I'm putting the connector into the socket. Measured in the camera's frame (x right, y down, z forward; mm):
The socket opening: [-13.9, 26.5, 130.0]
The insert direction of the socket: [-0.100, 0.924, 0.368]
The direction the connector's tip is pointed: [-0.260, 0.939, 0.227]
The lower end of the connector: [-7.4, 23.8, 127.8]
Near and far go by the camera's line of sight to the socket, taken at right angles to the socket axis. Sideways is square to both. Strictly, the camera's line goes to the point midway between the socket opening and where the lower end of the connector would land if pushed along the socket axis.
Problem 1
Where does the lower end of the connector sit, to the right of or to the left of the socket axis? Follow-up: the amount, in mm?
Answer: 6 mm right
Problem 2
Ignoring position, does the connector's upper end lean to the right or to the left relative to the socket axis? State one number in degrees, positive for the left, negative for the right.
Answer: -10
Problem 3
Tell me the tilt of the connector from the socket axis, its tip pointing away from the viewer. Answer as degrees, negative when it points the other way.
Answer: -8
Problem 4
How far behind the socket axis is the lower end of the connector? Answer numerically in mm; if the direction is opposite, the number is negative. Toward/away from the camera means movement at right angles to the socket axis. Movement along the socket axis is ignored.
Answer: -1
